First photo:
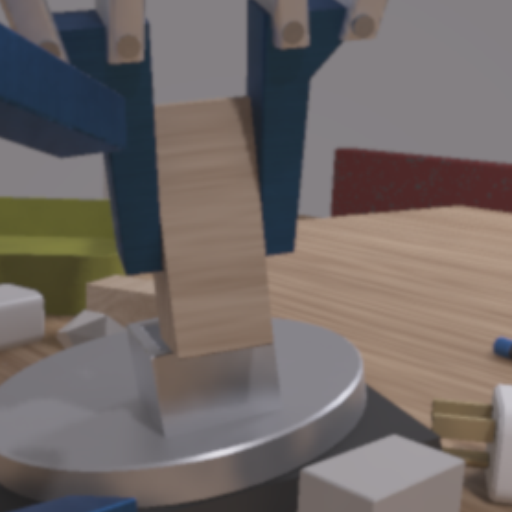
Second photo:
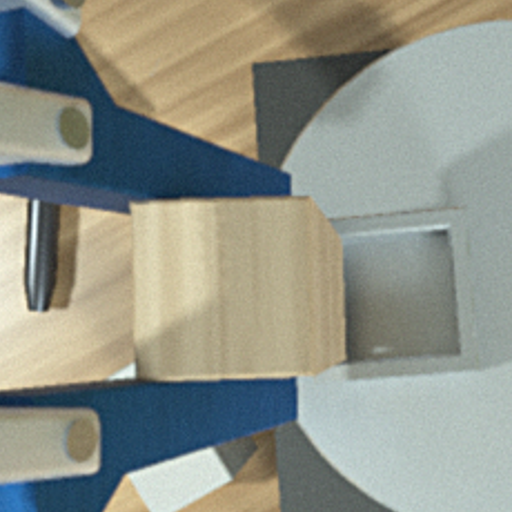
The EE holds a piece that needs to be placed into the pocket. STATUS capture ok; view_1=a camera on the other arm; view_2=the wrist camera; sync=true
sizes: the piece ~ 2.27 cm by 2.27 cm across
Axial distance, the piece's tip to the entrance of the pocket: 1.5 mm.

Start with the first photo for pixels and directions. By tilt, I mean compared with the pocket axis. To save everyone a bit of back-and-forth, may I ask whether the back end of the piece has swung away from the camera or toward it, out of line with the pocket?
Away
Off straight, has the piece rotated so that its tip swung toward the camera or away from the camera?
Toward the camera
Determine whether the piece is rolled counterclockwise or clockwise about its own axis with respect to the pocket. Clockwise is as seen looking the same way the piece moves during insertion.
Clockwise
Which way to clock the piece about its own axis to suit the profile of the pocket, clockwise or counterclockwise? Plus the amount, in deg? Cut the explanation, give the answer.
3° counterclockwise
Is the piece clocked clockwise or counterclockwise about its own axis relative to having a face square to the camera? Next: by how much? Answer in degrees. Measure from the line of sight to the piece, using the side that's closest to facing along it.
12° counterclockwise
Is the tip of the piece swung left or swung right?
It's swung left.
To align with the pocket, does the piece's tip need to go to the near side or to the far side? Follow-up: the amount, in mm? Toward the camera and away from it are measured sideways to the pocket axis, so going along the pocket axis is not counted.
19.5 mm to the far side
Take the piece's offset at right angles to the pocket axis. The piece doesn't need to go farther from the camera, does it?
Yes, it does.
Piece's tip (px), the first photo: [215, 342]
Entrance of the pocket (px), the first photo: [195, 326]
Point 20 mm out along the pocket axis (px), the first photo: [184, 252]
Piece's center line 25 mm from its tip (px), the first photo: [203, 239]
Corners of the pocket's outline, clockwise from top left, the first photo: [142, 324], [225, 306], [252, 328], [162, 349]
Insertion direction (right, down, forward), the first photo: [0.13, 0.94, 0.32]
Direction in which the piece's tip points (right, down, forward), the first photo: [0.10, 0.97, 0.24]
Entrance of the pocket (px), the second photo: [389, 295]
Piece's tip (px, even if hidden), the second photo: [284, 301]
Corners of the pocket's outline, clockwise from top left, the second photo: [323, 238], [447, 227], [457, 352], [332, 362]
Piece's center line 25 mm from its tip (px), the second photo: [262, 297]
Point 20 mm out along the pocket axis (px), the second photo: [378, 284]
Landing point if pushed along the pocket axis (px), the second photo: [286, 302]
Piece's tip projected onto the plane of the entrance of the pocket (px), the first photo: [216, 347]
